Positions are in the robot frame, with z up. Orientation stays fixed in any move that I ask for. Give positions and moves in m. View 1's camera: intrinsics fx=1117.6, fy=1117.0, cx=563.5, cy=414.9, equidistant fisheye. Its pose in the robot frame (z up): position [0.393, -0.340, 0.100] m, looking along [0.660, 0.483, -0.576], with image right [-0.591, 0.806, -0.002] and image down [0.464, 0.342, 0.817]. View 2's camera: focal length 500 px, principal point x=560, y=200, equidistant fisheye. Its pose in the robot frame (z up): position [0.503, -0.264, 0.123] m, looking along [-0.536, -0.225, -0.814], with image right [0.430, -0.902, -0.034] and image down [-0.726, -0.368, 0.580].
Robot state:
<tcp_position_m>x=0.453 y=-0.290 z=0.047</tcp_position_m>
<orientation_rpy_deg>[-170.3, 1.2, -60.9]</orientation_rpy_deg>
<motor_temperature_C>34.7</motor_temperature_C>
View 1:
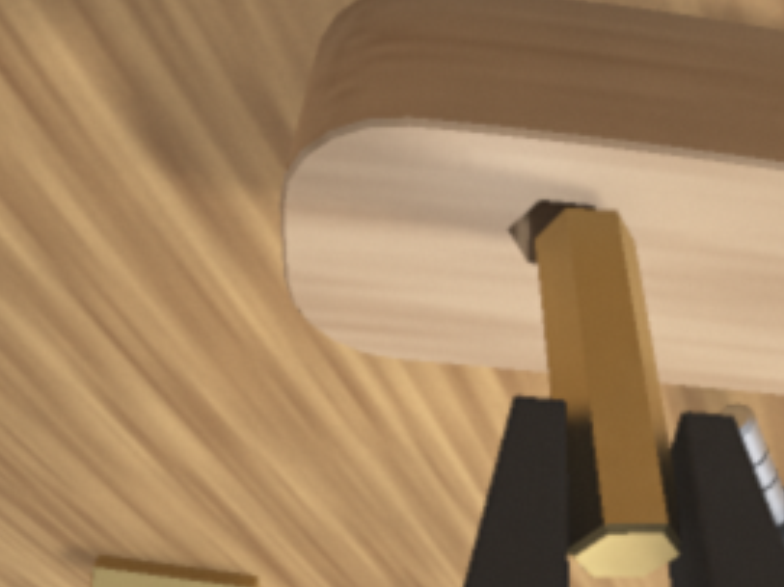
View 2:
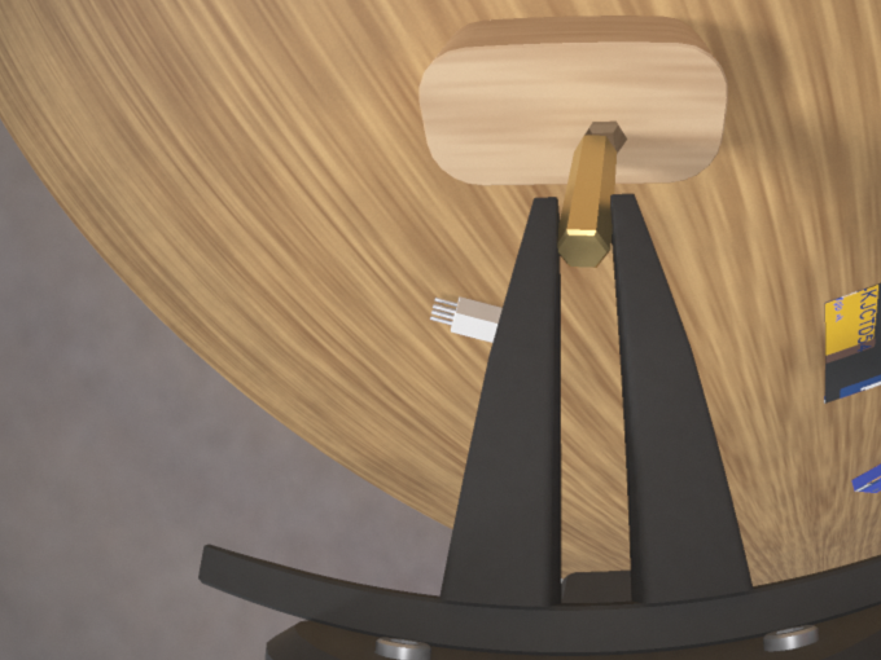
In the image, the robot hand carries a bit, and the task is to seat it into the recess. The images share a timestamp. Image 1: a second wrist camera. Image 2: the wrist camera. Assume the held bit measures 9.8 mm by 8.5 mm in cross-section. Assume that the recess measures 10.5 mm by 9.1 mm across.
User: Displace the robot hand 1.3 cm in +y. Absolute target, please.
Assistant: x=0.453 y=-0.277 z=0.047
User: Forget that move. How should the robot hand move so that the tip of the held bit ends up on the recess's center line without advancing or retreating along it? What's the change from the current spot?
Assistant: x=0.003 y=-0.001 z=0.000
